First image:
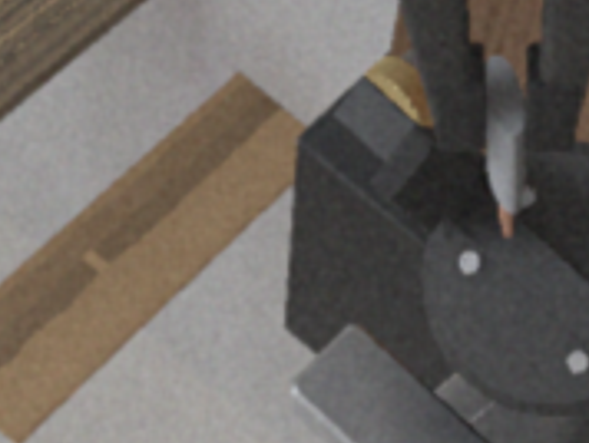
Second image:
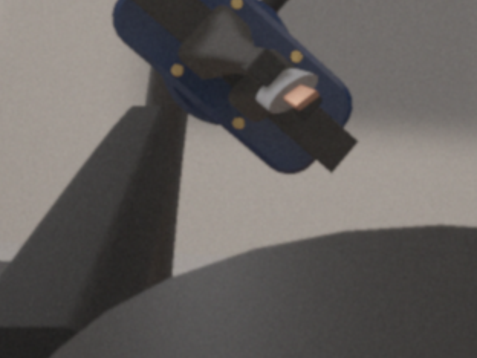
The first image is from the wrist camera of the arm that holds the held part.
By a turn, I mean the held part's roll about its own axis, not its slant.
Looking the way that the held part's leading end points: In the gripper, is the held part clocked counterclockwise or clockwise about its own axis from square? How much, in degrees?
counterclockwise, 13°

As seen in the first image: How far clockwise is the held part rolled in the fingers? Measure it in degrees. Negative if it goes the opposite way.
-13

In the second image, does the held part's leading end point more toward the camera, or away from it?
toward

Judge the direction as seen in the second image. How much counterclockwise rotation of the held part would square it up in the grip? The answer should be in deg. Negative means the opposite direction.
+13
